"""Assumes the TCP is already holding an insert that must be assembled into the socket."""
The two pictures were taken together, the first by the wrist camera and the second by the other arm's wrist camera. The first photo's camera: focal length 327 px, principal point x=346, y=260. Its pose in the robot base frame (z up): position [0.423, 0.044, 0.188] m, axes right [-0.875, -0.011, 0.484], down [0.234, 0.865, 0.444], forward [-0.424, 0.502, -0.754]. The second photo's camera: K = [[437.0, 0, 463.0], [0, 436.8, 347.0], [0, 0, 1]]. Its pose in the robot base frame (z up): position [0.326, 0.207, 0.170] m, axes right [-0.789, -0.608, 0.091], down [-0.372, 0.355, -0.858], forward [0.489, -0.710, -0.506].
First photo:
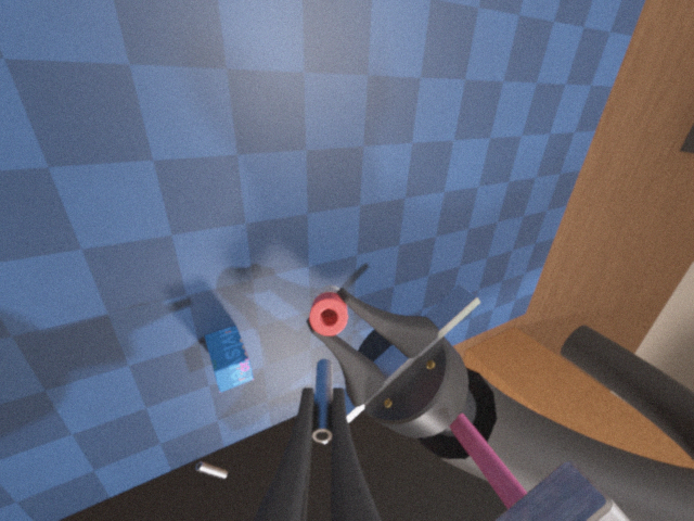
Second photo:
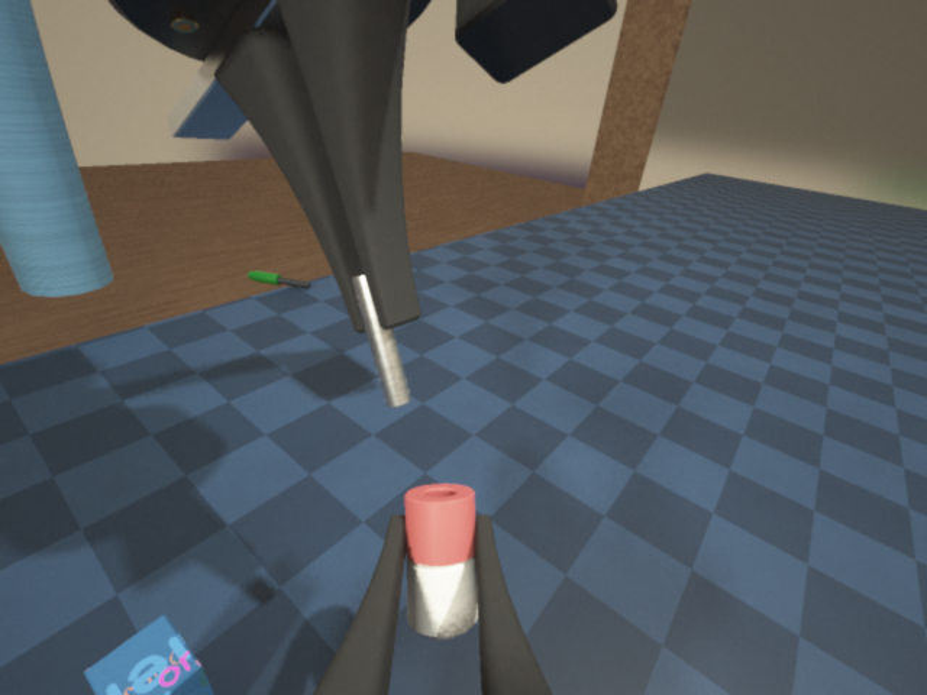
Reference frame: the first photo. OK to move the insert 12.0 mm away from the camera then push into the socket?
No. That move goes the wrong way. Swing the insert's back end 18° toward the camera, pivoting on its tip. Shift the insert 12.0 mm toward the camera. Then guide it straight in.
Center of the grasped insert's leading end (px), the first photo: x=324, y=364
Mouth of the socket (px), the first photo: x=328, y=317
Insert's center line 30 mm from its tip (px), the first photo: x=322, y=432
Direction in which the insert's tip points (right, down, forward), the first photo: [-0.04, -0.43, 0.90]
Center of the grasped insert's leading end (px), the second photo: x=399, y=402
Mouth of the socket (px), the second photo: x=439, y=492
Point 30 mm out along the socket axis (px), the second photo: x=436, y=375
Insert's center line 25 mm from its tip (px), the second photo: x=372, y=301
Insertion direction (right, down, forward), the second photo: [0.03, 1.00, -0.06]
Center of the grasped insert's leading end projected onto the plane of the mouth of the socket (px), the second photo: x=400, y=502
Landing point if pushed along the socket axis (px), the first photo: x=326, y=342
